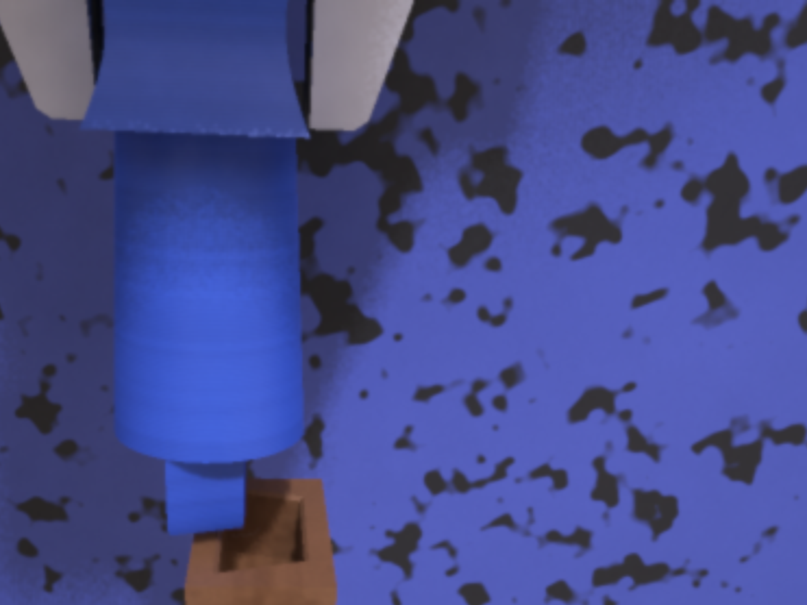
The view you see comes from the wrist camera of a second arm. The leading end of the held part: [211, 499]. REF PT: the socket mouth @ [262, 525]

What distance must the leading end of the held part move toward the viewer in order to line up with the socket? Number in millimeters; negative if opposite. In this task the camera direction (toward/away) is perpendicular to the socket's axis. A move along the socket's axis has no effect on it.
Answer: +3.4
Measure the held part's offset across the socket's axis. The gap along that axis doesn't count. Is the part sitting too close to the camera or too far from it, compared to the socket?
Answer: Too far
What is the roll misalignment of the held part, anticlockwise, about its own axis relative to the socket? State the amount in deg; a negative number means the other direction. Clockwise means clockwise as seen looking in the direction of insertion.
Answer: -0.2
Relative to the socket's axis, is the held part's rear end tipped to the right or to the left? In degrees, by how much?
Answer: 0.0°
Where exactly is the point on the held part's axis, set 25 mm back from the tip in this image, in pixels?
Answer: [208, 322]
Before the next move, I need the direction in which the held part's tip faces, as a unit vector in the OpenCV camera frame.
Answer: [-0.04, 0.90, 0.43]
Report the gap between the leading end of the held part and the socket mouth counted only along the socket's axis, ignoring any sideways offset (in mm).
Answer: 2.5
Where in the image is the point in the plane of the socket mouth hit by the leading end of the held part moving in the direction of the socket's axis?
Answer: [211, 515]
